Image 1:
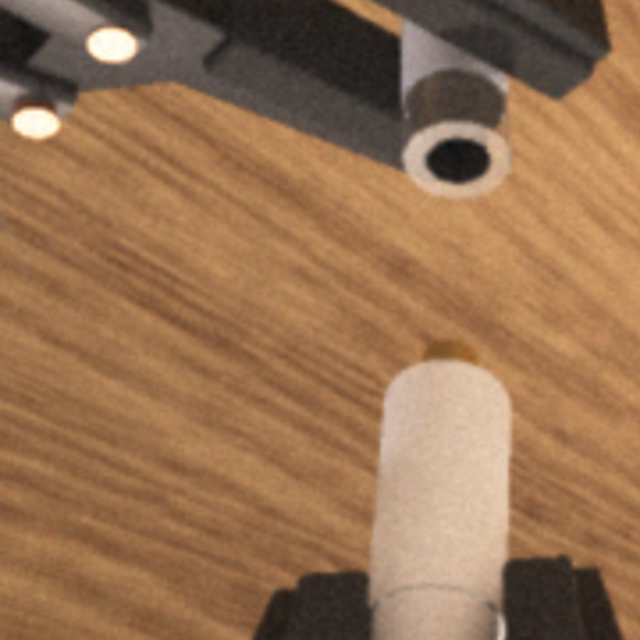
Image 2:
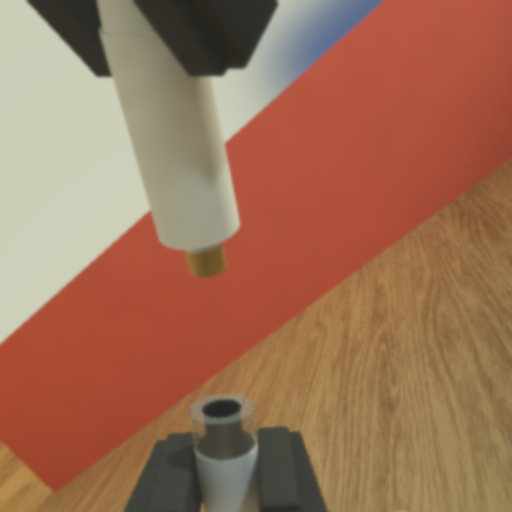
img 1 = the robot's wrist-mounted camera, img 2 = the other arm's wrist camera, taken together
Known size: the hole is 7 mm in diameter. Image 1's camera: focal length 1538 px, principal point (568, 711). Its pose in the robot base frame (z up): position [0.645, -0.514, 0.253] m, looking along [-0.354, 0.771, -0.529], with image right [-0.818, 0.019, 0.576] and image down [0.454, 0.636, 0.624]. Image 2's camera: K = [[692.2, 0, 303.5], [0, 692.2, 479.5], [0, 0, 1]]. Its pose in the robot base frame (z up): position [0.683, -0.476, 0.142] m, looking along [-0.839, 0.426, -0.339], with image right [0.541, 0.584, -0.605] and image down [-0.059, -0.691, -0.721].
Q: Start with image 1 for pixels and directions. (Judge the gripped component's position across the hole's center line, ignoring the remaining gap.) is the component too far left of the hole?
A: yes

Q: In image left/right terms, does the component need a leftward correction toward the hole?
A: No

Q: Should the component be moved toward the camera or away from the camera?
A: away from the camera

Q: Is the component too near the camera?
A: Yes

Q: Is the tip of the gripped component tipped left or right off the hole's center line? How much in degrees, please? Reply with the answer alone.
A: Right, 4°

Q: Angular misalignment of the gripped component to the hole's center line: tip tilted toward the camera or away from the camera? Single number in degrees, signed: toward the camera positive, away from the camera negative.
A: -12

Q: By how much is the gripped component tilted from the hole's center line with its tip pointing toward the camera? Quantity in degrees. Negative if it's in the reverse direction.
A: -12
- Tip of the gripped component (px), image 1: (450, 359)
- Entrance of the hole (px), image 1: (458, 161)
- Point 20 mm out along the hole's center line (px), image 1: (464, 309)
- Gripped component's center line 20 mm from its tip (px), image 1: (442, 504)
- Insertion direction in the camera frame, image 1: [-0.06, -0.93, 0.37]
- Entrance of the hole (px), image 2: (221, 408)
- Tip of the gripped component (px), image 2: (208, 268)
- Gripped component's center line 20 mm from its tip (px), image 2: (178, 141)
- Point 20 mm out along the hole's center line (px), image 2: (209, 305)
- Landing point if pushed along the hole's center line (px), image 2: (225, 412)
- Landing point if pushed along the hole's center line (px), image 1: (442, 157)

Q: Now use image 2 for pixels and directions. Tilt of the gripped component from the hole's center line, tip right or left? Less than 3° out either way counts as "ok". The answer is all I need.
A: Right

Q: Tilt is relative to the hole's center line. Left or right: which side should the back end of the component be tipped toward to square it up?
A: Right
